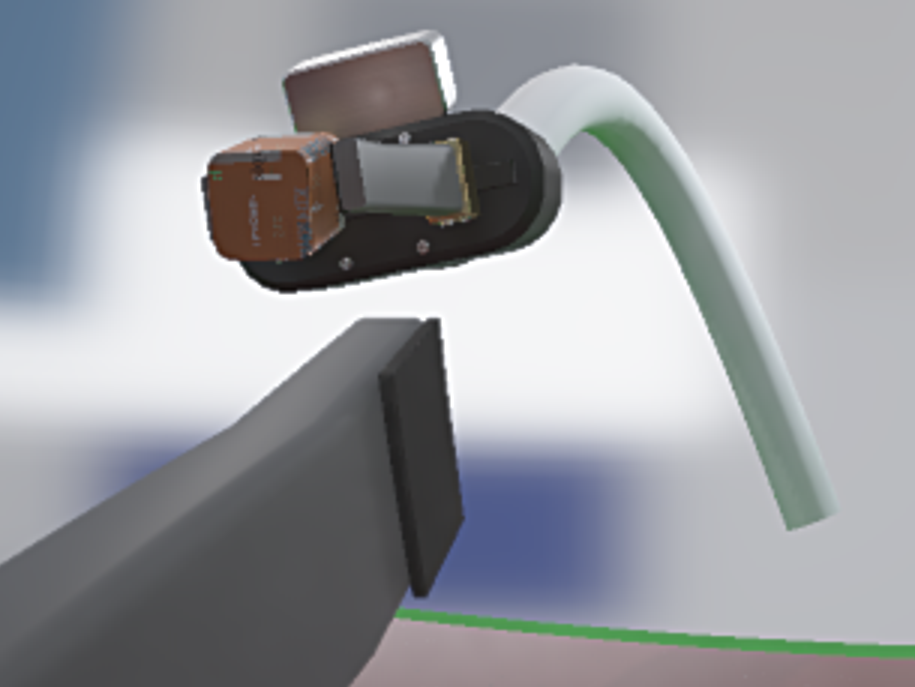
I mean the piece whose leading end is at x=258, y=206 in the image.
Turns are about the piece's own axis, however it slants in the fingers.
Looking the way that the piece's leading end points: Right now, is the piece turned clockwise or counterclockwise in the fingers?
Counterclockwise
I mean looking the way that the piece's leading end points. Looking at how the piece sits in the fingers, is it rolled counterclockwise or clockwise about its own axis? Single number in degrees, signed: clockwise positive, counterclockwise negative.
-11.4
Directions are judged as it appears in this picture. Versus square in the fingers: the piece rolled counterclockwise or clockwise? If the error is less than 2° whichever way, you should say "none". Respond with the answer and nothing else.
Clockwise
